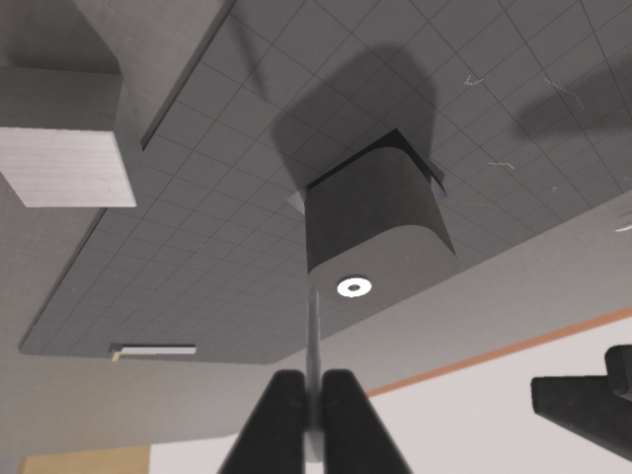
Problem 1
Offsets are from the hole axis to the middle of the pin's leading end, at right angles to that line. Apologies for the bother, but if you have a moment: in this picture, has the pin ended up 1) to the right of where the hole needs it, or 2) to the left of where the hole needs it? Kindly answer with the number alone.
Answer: 2
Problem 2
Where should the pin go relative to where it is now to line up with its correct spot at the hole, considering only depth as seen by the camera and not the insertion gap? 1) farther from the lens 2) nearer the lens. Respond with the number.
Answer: 1
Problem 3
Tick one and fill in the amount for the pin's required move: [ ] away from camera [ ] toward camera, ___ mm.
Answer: Away from camera, 12.9 mm
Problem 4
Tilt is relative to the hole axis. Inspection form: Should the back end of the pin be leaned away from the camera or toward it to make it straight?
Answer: The back end should be leaned 31° away from the camera.
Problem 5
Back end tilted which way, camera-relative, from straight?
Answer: Toward the camera.
